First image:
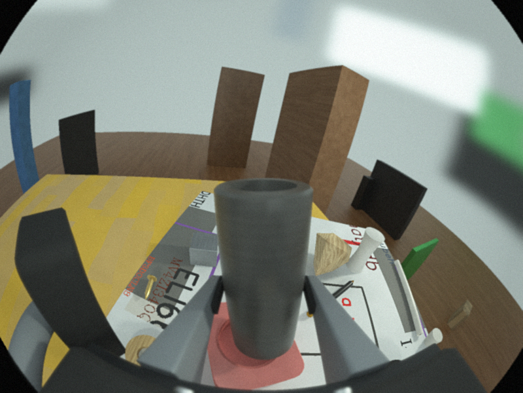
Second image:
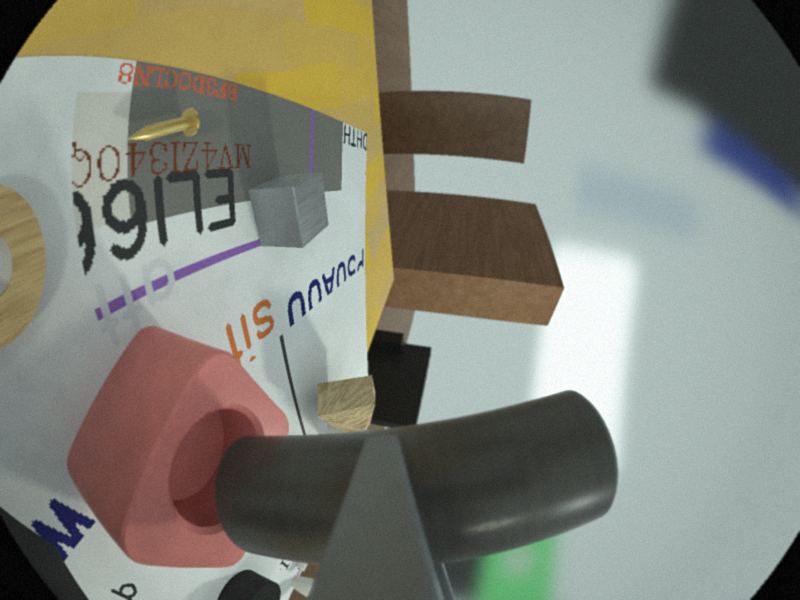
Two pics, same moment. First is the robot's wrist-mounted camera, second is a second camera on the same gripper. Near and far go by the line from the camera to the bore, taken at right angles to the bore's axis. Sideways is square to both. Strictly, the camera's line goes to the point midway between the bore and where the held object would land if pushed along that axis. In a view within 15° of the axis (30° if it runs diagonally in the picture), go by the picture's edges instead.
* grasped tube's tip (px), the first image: [263, 334]
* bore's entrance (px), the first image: [249, 338]
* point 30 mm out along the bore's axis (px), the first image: [257, 322]
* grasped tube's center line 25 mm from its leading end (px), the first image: [263, 310]
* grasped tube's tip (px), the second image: [257, 495]
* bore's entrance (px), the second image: [225, 473]
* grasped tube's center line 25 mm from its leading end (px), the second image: [332, 500]
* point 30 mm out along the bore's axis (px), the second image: [312, 513]
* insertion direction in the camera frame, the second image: [-0.98, -0.12, 0.18]
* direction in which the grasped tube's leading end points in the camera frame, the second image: [-0.98, 0.18, 0.05]
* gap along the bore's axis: 9 mm
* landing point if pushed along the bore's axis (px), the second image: [235, 483]
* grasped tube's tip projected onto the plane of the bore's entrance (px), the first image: [260, 338]

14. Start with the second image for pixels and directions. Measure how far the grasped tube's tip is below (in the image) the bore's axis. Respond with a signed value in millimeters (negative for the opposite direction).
+1

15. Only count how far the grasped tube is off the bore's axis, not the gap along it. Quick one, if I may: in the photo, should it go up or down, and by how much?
Up, 1 mm

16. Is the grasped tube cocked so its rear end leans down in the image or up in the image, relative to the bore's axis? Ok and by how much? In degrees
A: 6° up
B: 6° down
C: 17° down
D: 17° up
D

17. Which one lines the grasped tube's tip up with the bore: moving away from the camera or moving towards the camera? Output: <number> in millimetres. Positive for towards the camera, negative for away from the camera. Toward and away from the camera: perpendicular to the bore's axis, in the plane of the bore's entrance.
+7

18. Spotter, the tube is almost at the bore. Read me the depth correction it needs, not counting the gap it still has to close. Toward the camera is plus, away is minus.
+7 mm
